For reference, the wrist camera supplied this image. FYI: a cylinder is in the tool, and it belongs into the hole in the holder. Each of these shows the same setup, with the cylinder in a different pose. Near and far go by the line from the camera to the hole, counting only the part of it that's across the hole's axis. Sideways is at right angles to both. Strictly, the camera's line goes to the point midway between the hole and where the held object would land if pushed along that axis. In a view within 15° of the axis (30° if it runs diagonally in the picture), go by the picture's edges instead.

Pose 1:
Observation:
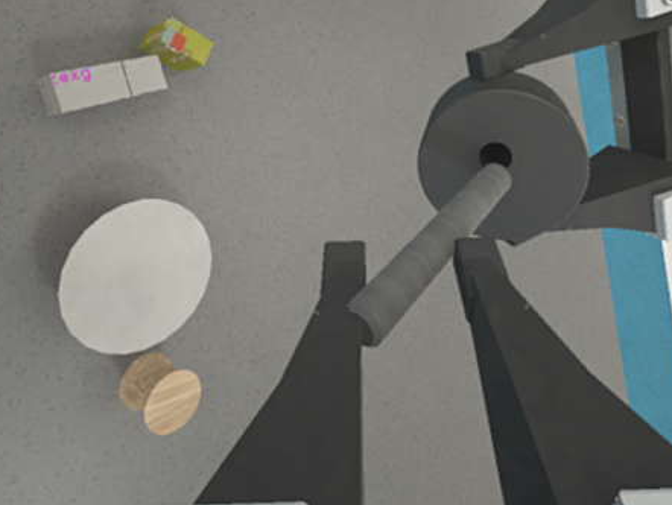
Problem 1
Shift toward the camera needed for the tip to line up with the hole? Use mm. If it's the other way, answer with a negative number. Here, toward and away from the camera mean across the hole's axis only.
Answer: 4.8
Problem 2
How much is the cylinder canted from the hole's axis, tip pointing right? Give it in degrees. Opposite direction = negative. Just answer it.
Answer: 22
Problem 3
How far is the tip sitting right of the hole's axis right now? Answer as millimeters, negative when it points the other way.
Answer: 0.3
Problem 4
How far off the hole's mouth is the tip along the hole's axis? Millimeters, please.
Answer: 3.1 mm

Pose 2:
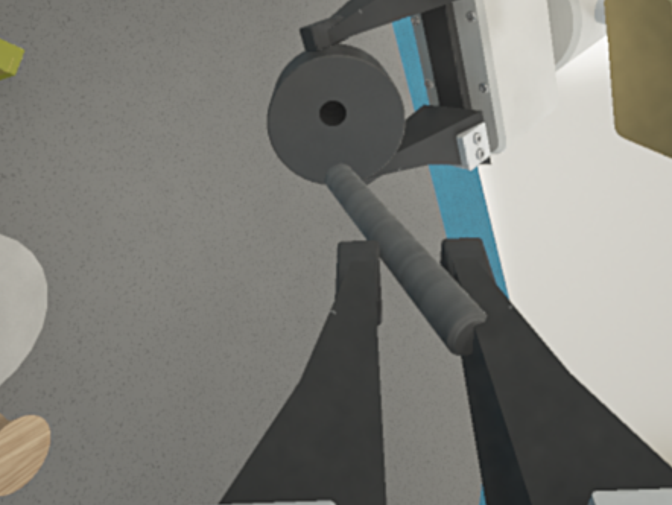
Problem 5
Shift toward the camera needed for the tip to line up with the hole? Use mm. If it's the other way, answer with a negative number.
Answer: 11.0
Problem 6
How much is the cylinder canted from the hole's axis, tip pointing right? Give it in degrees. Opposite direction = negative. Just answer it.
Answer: -17
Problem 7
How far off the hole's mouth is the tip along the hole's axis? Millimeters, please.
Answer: 27.9 mm

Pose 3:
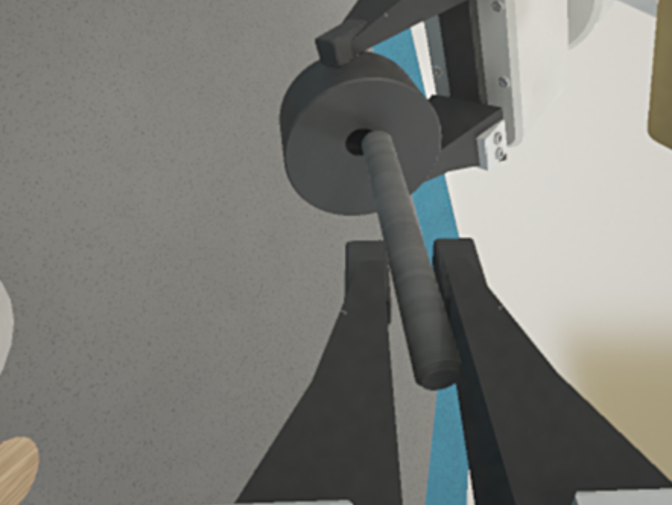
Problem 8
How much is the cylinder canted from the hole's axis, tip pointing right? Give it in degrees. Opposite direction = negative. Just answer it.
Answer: 6
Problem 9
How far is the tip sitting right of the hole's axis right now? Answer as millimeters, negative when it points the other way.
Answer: 4.4
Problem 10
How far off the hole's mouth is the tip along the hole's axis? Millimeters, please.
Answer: 2.2 mm

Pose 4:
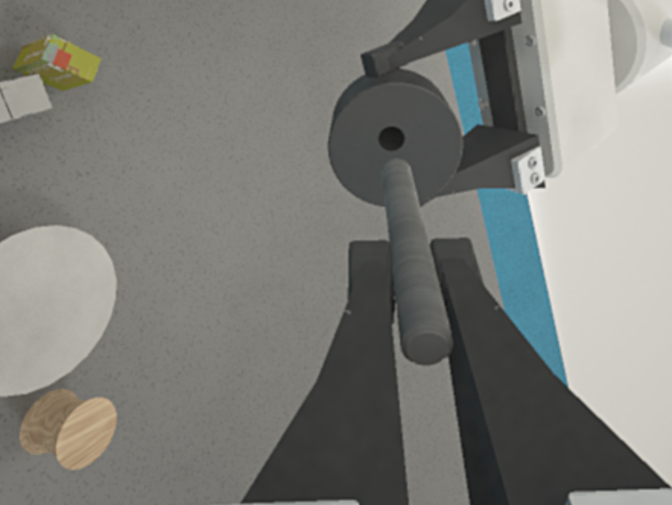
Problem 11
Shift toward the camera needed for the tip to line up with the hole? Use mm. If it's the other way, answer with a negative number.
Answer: 0.1
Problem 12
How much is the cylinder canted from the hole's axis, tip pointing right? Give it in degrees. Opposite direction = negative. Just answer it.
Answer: 0
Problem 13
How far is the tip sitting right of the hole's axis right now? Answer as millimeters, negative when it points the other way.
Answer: -0.3
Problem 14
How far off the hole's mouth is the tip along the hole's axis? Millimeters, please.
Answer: 25.9 mm

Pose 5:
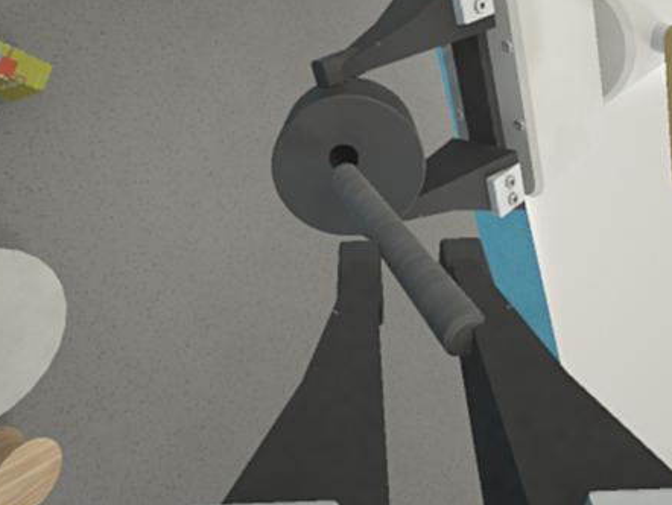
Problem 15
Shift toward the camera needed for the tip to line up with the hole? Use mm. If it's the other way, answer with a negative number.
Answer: 2.7
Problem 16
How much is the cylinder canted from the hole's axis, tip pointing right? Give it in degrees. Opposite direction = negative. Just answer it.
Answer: -20
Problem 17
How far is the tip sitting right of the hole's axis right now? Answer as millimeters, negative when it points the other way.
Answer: 0.3
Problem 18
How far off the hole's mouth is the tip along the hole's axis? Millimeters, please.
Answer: 7.3 mm

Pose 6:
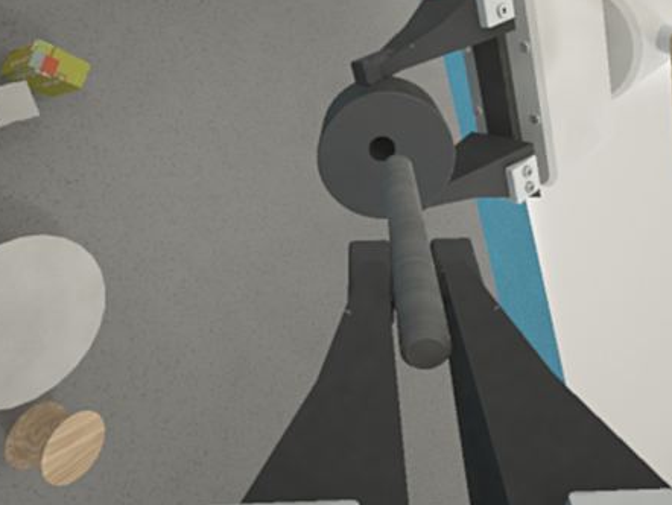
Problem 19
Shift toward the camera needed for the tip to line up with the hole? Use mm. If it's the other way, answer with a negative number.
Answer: -2.5
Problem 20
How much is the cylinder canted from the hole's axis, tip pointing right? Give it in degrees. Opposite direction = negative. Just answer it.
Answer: 1
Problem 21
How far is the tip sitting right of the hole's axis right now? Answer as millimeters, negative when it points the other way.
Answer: 4.1
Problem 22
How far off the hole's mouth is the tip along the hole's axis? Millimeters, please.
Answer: 21.1 mm

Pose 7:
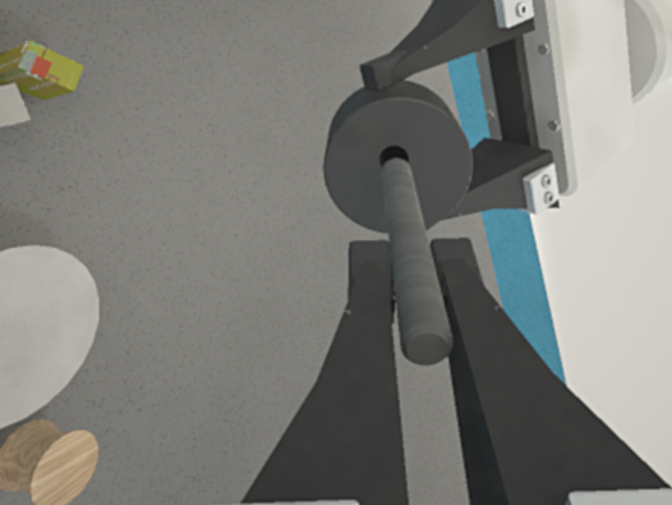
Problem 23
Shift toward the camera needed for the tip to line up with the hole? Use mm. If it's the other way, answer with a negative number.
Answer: 0.0
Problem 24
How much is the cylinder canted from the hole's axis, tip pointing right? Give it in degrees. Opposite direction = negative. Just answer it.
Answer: 0
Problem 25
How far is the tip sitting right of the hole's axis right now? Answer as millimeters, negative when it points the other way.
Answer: 0.0
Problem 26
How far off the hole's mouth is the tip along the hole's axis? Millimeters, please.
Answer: 8.4 mm

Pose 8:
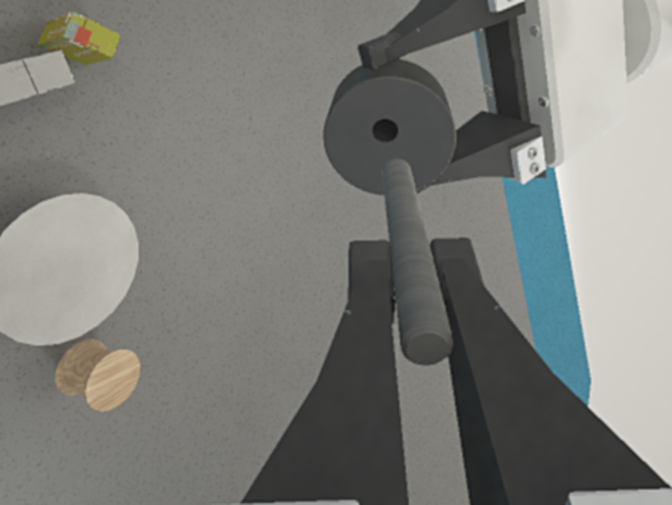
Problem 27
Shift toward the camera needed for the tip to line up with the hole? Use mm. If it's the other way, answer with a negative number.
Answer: -0.3
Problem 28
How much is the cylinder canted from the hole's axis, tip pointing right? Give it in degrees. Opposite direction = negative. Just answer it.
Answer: -4
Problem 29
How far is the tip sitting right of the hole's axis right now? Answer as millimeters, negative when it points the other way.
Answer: 3.8
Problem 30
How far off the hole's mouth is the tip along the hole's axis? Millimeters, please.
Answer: 29.3 mm
